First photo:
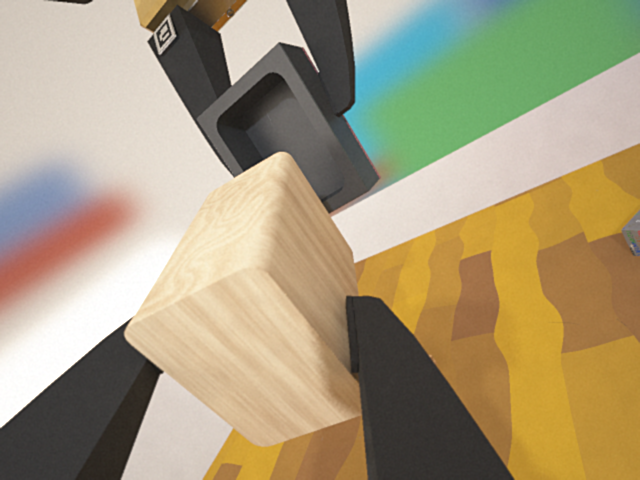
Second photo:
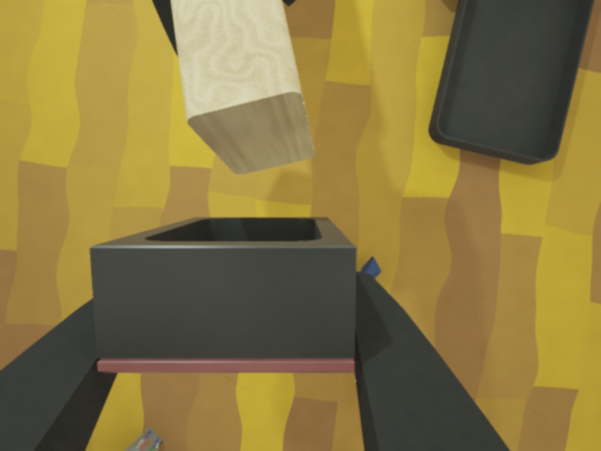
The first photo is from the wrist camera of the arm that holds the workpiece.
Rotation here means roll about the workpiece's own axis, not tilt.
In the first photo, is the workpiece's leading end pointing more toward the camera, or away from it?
away
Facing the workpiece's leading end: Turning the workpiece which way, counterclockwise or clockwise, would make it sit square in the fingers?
counterclockwise
